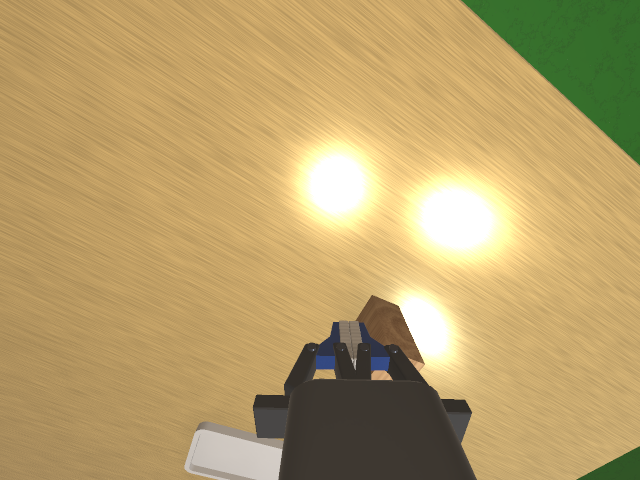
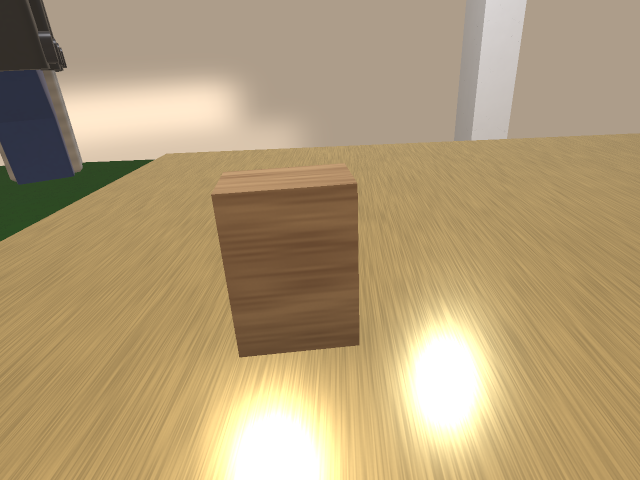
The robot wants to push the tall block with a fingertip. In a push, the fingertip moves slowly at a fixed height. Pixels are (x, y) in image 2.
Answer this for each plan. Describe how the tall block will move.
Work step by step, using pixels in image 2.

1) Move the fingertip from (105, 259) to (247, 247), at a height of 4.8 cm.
Center of mass: (292, 259)
Looking along the push, its line passes 0.8 cm right of the center of mass.
Pushing on the right turns it counterclockwise.
Answer: It slides, and turns counterclockwise by about 20° (seen from above).
